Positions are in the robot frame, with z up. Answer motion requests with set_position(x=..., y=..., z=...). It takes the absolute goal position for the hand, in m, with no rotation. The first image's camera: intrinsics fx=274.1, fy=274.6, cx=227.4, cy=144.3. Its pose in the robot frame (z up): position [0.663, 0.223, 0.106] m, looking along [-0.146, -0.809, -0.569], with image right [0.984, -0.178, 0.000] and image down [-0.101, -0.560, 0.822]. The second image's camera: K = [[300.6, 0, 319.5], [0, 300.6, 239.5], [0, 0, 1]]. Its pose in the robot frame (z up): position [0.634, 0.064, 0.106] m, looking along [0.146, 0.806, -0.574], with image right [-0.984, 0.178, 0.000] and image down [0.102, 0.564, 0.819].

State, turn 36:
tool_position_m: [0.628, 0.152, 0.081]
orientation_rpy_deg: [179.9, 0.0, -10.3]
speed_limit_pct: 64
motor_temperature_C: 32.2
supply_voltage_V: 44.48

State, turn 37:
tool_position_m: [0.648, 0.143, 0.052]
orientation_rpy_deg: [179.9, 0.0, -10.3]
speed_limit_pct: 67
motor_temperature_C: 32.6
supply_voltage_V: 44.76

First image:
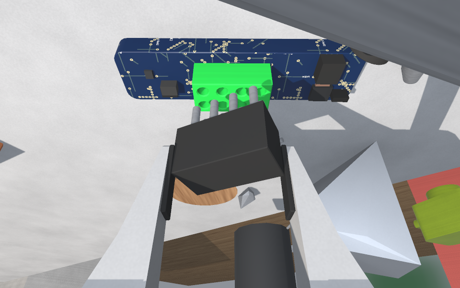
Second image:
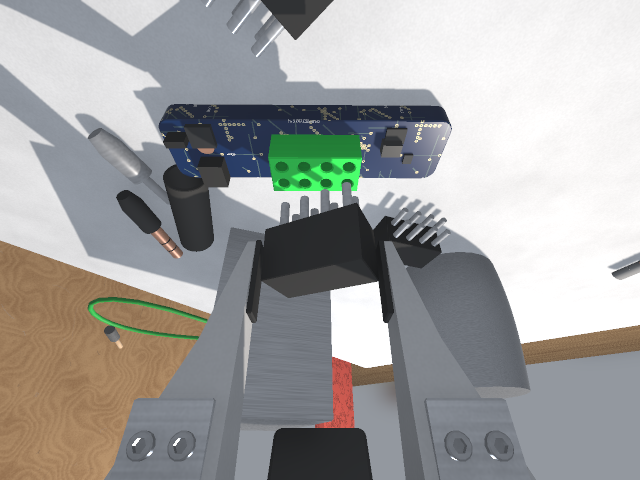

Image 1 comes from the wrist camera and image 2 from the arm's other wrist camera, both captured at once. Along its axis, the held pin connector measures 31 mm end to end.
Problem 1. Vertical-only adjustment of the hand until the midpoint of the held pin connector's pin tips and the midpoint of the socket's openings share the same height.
set_position(x=0.648, y=0.143, z=0.044)
